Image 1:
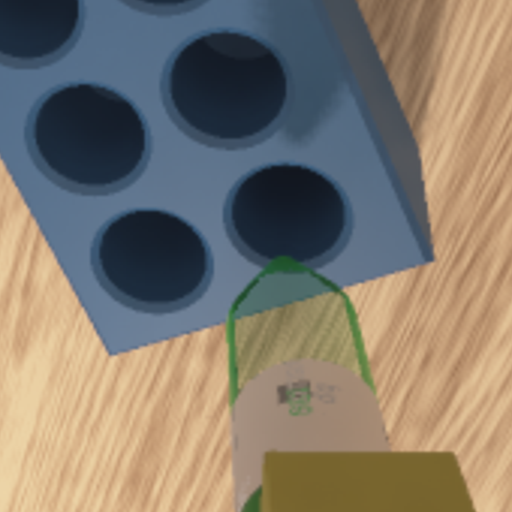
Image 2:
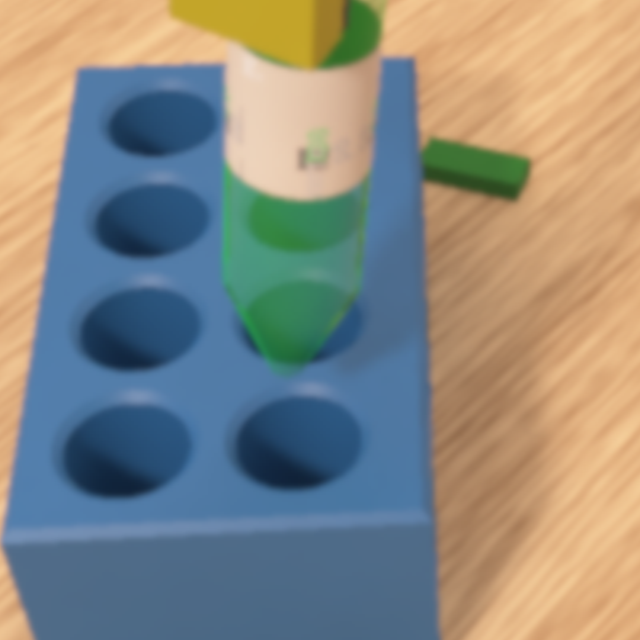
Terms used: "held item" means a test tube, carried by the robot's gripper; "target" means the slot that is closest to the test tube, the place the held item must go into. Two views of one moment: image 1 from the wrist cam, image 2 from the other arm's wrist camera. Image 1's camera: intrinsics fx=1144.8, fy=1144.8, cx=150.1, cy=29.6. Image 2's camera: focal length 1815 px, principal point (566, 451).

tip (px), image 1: (283, 269)
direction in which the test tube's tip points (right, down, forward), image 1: [0.04, -0.30, 0.95]

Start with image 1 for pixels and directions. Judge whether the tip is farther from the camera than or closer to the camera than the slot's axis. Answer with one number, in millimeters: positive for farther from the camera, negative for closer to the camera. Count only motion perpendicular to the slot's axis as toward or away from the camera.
0
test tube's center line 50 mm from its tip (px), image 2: (299, 142)
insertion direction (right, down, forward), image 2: [-0.02, 0.66, 0.75]
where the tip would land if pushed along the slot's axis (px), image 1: (287, 218)
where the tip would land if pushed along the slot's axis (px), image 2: (297, 435)
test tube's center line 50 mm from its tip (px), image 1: (307, 432)
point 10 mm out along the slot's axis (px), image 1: (285, 244)

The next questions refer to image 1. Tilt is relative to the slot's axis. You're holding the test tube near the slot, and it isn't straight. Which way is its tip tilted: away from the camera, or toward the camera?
away
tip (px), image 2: (287, 365)
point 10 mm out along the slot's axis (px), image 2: (292, 399)

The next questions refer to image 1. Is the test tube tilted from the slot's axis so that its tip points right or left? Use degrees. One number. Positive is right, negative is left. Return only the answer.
-6
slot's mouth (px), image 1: (287, 218)
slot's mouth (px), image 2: (297, 435)
